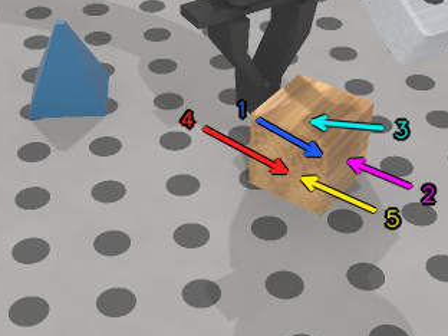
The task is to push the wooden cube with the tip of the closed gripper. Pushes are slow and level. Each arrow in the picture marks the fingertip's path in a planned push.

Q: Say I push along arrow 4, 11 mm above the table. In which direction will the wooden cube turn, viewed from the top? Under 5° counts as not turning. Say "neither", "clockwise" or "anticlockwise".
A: anticlockwise
